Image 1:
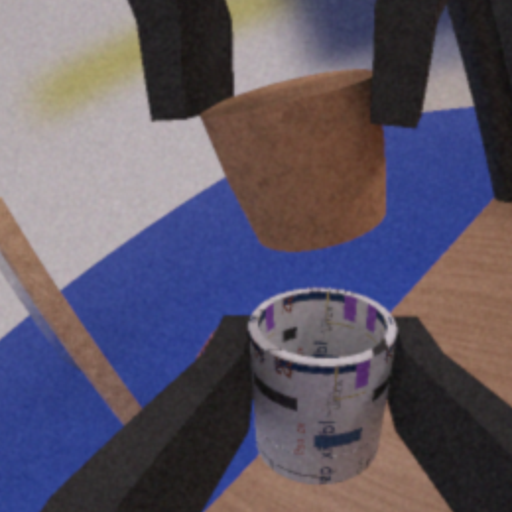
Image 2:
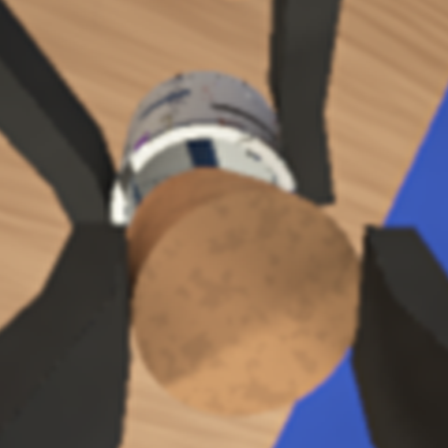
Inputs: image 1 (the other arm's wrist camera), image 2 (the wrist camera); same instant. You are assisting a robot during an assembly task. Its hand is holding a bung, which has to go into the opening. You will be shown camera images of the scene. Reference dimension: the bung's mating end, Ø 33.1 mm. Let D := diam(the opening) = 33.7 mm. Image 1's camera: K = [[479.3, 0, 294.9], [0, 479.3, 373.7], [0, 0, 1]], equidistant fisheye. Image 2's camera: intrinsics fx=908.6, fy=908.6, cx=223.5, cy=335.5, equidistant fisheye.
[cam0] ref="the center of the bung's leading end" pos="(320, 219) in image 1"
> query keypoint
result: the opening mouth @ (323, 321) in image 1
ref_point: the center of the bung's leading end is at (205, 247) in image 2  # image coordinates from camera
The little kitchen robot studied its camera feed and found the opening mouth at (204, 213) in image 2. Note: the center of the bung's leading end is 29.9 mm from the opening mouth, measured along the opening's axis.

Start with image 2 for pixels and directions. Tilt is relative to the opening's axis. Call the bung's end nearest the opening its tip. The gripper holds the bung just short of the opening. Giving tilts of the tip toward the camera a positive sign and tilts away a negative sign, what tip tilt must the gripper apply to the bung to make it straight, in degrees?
+8°
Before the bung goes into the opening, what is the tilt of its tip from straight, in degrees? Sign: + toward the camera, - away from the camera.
-8°
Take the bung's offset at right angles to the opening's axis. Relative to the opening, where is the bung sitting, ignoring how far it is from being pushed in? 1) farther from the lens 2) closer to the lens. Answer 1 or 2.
2
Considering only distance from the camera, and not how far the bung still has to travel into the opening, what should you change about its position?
Move it farther from the camera
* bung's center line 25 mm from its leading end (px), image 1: (292, 110)
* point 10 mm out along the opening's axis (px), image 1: (324, 286)
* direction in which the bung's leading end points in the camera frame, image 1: [0.25, 0.72, 0.64]
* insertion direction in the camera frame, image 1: [0.00, 0.80, 0.60]
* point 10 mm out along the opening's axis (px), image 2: (205, 233)
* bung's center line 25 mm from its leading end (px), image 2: (243, 298)
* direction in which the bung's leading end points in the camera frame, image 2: [-0.24, -0.39, 0.89]
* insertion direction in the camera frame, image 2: [-0.03, -0.53, 0.85]
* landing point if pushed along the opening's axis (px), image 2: (204, 183)
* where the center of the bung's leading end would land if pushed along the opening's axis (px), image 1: (317, 334)
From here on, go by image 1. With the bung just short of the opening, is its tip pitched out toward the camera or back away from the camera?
Back away from the camera
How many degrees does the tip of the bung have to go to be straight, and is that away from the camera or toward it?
5°, toward the camera
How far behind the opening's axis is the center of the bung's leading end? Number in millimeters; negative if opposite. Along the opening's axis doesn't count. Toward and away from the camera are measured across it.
-6.6
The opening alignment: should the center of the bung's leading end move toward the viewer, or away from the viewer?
away
